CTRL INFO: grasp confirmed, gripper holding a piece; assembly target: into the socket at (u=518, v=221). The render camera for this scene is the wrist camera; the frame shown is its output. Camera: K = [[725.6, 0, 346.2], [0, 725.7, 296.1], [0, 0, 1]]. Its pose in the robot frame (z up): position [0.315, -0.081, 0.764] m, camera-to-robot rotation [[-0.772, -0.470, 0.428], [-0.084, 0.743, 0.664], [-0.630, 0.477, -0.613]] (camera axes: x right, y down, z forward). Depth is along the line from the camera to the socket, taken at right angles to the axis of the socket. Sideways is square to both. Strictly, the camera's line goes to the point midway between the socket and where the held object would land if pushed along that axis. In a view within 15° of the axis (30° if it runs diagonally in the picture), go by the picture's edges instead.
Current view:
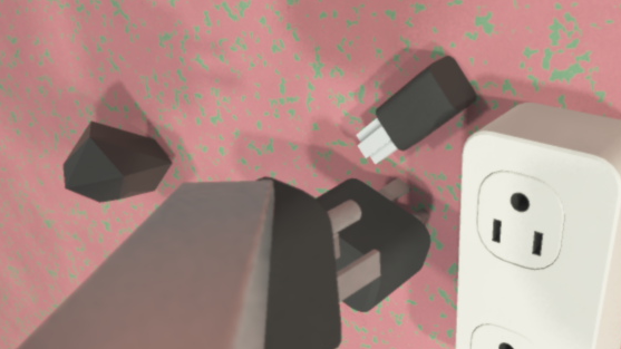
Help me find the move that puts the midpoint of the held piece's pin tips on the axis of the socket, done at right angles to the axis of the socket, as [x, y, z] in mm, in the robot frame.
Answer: [-14.9, 17.6, 0.0]
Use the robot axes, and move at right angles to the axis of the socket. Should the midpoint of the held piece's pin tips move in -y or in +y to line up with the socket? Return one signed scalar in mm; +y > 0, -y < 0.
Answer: +17.6
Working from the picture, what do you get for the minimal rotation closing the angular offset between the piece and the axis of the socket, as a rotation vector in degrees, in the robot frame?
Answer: [1, -5, 0]
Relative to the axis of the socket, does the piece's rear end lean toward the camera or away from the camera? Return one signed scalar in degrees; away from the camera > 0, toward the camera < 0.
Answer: +4
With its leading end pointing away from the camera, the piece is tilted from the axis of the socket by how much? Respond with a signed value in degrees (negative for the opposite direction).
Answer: -4
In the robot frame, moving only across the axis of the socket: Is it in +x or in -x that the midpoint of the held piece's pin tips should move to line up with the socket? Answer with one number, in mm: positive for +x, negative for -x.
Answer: -14.9
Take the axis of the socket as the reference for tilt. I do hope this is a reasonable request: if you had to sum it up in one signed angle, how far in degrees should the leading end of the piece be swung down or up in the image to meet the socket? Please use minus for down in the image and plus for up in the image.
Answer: +3°
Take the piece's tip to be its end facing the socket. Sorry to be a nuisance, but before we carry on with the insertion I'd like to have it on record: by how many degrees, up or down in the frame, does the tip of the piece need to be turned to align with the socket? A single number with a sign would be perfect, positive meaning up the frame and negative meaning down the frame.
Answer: +3°
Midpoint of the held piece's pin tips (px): (356, 232)
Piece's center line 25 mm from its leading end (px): (271, 282)
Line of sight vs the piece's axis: 53 degrees
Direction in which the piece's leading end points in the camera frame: [0.70, -0.45, 0.56]
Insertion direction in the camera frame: [0.63, -0.48, 0.61]
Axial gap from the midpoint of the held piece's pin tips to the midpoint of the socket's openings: 56.1 mm
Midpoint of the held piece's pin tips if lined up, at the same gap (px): (399, 322)
